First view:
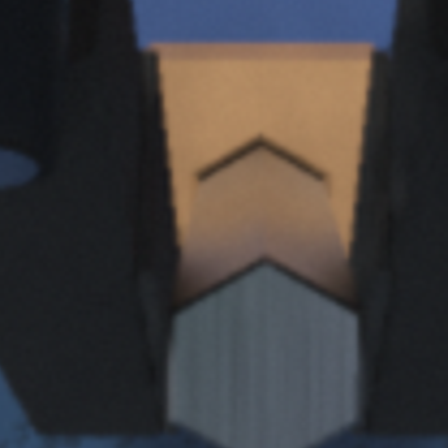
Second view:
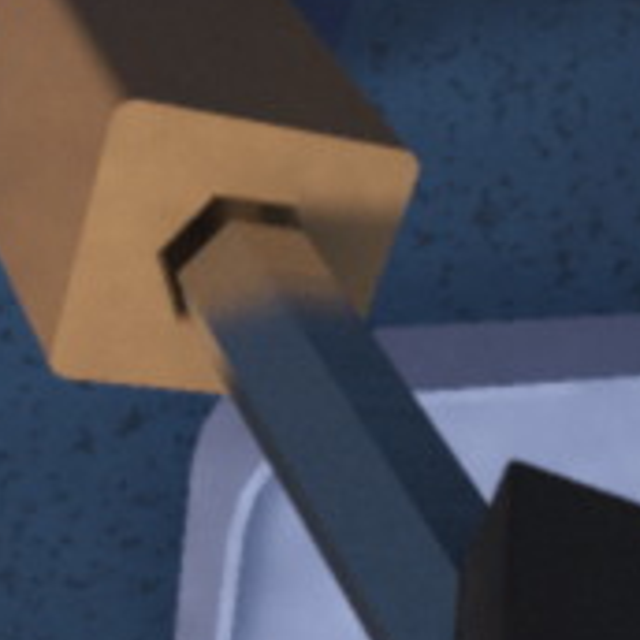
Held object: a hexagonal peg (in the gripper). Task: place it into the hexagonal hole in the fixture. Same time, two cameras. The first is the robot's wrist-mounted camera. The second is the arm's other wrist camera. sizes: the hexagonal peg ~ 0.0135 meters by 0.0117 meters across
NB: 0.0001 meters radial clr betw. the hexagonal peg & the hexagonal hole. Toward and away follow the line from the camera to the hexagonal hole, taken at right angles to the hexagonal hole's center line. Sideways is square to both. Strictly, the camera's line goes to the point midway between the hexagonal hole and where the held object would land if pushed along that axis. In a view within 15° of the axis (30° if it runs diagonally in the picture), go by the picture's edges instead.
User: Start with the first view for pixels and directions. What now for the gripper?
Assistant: It's lined up and straight, so slide it straight in.
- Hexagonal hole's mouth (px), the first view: (260, 214)
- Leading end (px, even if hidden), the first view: (261, 218)
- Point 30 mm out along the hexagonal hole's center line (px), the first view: (260, 259)
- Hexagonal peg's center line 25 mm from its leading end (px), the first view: (262, 254)
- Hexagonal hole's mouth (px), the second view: (236, 264)
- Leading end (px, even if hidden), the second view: (247, 282)
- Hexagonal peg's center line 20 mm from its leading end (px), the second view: (325, 406)
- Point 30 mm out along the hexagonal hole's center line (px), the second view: (355, 456)
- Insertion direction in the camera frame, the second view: [-0.43, -0.67, 0.61]
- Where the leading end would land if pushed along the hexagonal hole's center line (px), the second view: (236, 264)
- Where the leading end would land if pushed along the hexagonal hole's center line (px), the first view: (261, 214)
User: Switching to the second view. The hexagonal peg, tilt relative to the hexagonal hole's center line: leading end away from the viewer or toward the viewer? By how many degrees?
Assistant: 0°
